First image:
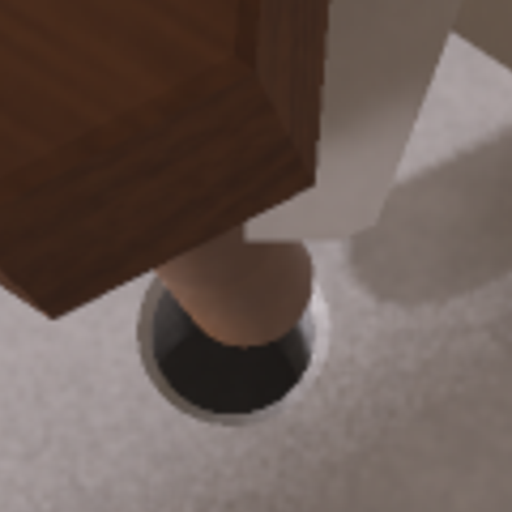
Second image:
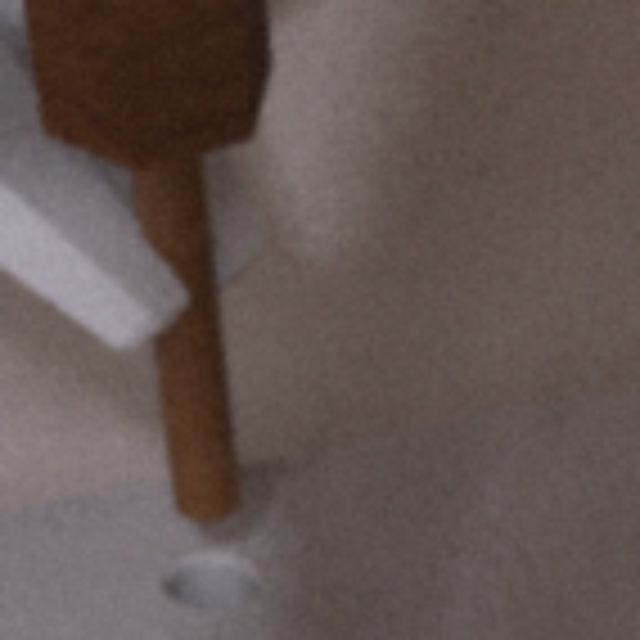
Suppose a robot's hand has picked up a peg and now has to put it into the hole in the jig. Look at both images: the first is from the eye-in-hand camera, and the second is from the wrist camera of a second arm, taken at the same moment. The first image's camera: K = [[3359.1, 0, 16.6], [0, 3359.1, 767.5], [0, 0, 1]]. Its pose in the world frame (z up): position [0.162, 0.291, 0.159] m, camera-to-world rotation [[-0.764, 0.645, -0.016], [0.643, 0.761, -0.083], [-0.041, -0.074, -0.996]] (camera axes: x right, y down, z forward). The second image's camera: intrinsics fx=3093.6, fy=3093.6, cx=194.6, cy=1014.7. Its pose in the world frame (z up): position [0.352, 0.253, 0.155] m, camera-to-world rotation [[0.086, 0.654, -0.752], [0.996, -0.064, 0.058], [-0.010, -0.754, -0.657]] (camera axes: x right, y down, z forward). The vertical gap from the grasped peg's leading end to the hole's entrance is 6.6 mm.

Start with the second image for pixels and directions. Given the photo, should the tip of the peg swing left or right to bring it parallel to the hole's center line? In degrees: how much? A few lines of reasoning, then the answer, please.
Tip at (208, 505)
30 mm back along its center line: (169, 186)
If it were straight, that would be at (204, 154)
The difference has a component of 35.8 px left
At about 13.67 px/mm, that's 35.8 / 13.67 = 2.6 mm
Its back end leans asin(2.6 / 30) = 5° that way, so its tip points right
=> left, 5 degrees

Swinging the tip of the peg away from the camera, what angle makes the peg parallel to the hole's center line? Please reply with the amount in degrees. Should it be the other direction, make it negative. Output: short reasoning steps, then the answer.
If it were straight, the peg would be seen about 58° from end-on
It's seen about 50° from end-on
Its back end leans 58 - 50 = 8° toward the camera, so its tip points away from the camera
=> -8

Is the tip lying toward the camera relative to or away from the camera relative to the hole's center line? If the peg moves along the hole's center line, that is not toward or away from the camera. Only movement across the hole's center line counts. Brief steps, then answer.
Tip at (208, 505), hole at (210, 580)
Gap along the axis ≈ 6.6 mm
Pushed straight in, it lands at (208, 575)
Its miss has a component of 5.3 px away from the camera
Scale that way ≈ 6.77 px/mm
Offset = 5.3 / 6.77 = 0.8 mm
=> away
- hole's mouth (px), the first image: (233, 331)
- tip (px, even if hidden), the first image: (249, 283)
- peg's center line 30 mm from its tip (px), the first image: (119, 95)
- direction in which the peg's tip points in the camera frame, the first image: [0.21, 0.06, 0.98]
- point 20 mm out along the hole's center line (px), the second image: (209, 360)
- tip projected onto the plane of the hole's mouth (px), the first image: (245, 317)
